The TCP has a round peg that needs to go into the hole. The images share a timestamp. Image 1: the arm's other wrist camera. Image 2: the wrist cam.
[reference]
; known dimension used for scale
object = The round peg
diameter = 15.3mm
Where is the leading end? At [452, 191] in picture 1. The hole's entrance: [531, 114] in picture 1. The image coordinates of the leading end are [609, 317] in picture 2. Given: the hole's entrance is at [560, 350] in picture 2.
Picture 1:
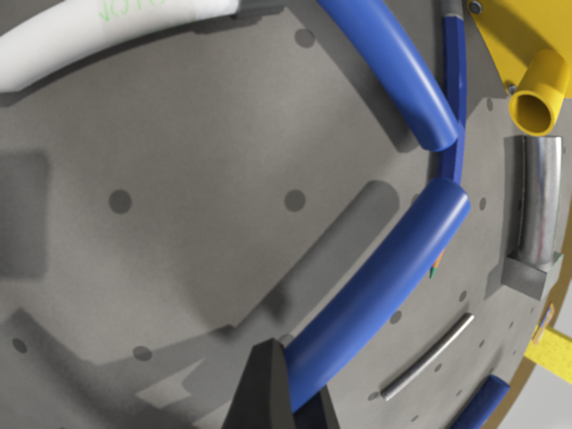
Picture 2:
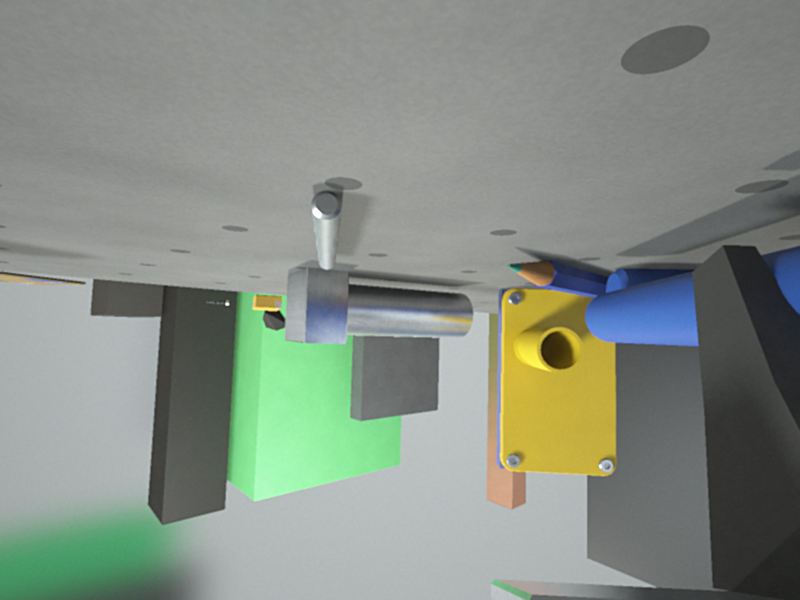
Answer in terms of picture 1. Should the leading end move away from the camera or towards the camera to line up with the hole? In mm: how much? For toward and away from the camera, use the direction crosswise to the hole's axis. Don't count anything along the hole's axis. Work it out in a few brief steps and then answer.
Picture 1: leading end at [452, 191], hole at [531, 114]
Picture 2: leading end at [609, 317], hole at [560, 350]
Let g be the gap along the axis, d the offset away from picture 1's camera, and s the offset to the right in picture 1
s ≈ -8.9 mm
In picture 1 it looks 32.1 mm out along the axis: 0.6 g + 0.8 d + 0.05 s = 32.1
In picture 2 it looks 13.0 mm out along the axis: 0.32 g - 0.76 d - 0.56 s = 13.0
Solving: g = 43.7 mm, d = 7.9 mm
Answer: Towards, 7.9 mm

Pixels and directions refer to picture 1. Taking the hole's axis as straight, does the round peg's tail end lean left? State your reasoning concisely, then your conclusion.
Leading end at [452, 191]
50 mm back along its center line: [344, 326]
If it were straight, that would be at [339, 322]
The difference has a component of 6.2 px right
At about 3.69 px/mm, that's 6.2 / 3.69 = 1.7 mm
Its tail end leans asin(1.7 / 50) = 2° that way, so its leading end points left
Answer: No

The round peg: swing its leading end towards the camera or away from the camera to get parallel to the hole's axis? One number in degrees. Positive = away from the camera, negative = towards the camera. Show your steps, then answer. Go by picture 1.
If it were straight, the round peg would be seen about 58° from end-on
It's seen about 61° from end-on
Its tail end leans 61 - 58 = 3° away from the camera, so its leading end points towards the camera
Answer: 3
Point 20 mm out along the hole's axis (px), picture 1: [514, 147]
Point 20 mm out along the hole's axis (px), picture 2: [579, 352]
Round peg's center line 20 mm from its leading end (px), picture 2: [639, 314]
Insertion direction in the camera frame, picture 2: [0.06, 0.07, 1.00]
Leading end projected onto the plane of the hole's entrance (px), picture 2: [560, 321]
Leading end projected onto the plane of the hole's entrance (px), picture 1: [504, 114]

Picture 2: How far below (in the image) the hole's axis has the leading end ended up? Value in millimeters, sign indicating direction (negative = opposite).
-11.9

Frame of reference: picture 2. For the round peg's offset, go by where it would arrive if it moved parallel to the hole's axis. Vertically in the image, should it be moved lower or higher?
Lower

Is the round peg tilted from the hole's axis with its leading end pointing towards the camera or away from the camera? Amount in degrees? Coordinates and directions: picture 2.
Away, 3 deg
